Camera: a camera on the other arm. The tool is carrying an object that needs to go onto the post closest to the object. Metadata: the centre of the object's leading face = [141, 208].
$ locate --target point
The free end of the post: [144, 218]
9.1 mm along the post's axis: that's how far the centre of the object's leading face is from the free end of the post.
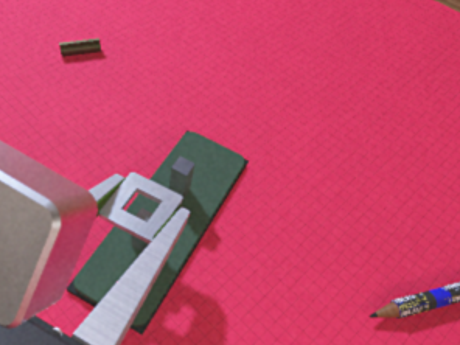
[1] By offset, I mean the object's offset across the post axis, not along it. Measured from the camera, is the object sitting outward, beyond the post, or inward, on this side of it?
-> Outward
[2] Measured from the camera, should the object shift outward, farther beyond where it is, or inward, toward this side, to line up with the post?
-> Inward
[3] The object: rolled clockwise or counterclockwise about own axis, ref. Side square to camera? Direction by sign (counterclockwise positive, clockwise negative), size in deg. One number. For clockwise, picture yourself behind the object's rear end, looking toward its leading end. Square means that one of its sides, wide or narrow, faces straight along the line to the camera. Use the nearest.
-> -29
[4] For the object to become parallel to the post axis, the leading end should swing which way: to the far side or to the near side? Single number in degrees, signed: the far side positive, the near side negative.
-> 4
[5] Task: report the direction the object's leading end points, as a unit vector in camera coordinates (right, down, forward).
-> [-0.10, 0.66, 0.75]
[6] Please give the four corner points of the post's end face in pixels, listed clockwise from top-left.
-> [141, 207], [157, 216], [147, 230], [131, 221]
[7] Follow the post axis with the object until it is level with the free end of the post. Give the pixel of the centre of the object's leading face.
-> [141, 216]
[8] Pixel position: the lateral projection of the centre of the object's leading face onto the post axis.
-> [145, 211]
